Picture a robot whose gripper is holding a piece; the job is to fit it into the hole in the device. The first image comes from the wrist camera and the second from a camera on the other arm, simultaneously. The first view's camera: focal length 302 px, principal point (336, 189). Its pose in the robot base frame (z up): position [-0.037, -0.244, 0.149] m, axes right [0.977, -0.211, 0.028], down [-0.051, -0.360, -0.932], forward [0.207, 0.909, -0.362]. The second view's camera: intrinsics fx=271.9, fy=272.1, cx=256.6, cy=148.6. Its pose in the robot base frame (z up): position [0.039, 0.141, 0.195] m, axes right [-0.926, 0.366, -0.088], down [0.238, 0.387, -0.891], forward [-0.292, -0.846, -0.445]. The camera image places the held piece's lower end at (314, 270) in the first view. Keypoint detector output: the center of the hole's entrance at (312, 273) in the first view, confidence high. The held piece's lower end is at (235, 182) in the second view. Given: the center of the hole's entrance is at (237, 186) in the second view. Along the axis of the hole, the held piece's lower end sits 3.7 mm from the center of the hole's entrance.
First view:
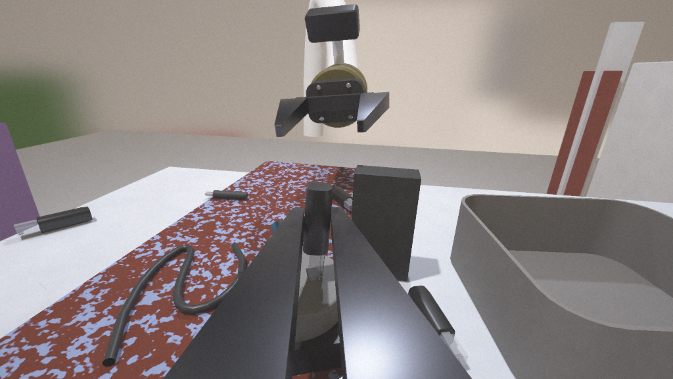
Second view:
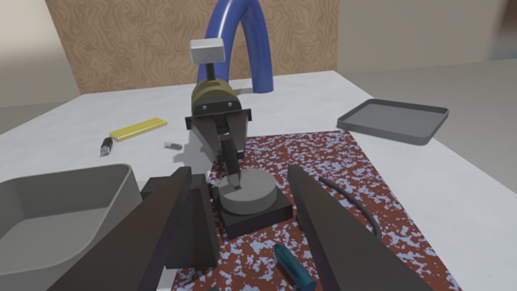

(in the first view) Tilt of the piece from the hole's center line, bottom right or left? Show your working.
Bottom at (314, 270)
50 mm back along its center line: (319, 192)
If it were straight, that would be at (314, 192)
The difference has a component of 4.9 px right
At about 1.87 px/mm, that's 4.9 / 1.87 = 2.6 mm
Its back end leans asin(2.6 / 50) = 3° that way, so its bottom points left
So: left

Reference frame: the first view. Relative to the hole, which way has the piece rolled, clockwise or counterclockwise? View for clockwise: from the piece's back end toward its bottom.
clockwise

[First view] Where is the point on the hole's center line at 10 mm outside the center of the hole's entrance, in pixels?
(312, 259)

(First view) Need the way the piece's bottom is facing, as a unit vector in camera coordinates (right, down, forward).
[-0.08, 0.93, 0.35]

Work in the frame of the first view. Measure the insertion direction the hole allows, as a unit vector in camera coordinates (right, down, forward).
[-0.03, 0.93, 0.36]

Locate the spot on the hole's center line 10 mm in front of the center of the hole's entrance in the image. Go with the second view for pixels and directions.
(236, 178)

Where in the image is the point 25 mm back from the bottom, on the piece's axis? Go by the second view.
(231, 162)

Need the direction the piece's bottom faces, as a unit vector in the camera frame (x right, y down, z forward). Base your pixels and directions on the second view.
[0.14, 0.88, 0.46]

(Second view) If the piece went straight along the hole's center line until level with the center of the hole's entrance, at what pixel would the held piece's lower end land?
(236, 185)

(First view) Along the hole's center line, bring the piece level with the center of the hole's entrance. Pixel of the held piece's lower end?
(314, 275)
